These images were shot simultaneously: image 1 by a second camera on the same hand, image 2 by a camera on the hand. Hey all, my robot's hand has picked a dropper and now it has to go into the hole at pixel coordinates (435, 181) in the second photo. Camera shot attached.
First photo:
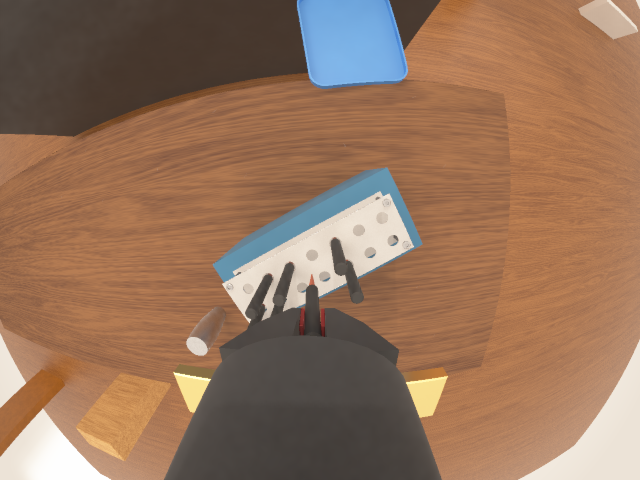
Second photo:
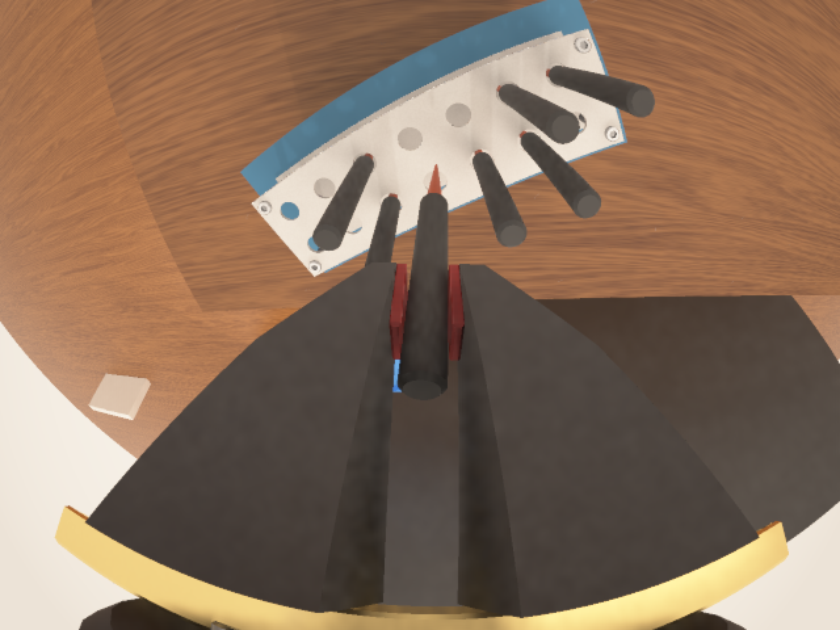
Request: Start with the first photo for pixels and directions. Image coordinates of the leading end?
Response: (311, 274)
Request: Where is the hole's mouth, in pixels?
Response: (312, 255)
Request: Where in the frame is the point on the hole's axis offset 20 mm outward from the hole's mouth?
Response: (311, 263)
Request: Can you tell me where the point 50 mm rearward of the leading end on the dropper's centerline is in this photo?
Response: (312, 301)
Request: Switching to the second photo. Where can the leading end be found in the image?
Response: (436, 165)
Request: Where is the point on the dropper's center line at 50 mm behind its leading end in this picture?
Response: (431, 237)
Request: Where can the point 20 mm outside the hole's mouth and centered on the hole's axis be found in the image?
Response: (435, 201)
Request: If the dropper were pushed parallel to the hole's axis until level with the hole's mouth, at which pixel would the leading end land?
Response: (435, 155)
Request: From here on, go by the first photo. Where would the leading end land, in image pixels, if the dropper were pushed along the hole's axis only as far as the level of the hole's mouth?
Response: (312, 268)
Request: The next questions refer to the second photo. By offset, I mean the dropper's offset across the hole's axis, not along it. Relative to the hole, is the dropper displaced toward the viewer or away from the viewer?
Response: Toward the viewer
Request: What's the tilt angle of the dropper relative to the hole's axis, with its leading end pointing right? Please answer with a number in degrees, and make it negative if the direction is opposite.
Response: 2
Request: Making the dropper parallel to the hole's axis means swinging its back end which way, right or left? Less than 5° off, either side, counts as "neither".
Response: neither
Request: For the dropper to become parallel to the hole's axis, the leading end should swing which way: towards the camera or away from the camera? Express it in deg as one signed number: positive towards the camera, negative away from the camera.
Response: -2
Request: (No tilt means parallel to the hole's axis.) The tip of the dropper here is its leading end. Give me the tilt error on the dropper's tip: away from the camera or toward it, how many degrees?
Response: Toward the camera, 2°
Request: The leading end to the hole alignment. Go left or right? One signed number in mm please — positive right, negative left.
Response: -0.6
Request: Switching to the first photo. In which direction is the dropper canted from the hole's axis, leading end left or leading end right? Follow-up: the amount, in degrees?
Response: Left, 2°
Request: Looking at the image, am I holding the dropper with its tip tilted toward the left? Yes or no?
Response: Yes
